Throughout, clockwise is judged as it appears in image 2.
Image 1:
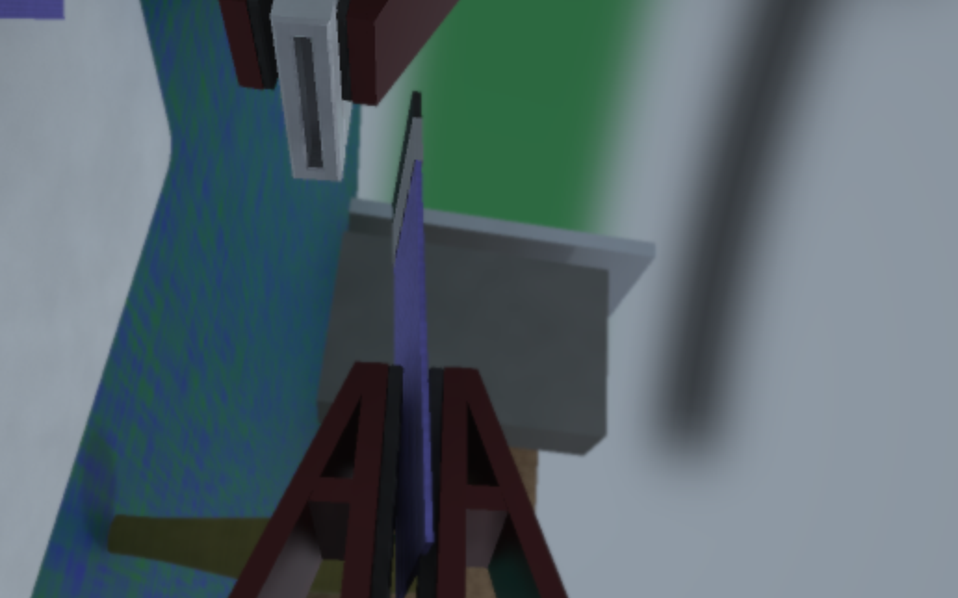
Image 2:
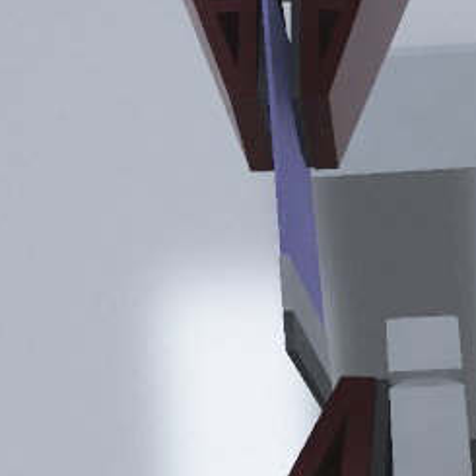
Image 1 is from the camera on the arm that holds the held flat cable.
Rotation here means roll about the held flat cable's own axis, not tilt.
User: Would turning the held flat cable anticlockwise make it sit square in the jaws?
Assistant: no
